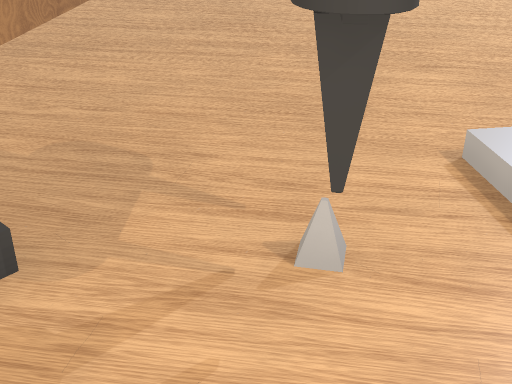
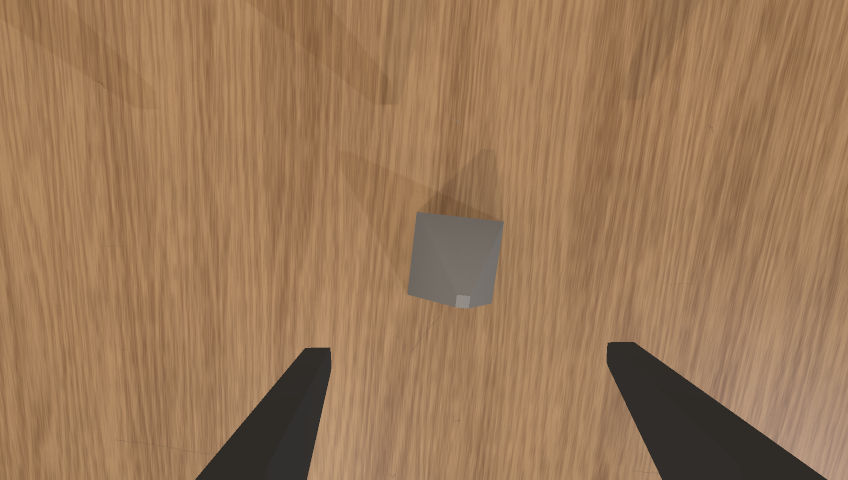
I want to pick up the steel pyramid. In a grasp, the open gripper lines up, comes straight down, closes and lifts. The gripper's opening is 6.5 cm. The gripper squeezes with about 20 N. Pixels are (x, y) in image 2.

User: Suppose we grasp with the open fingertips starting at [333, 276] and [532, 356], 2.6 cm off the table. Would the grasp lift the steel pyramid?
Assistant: No.
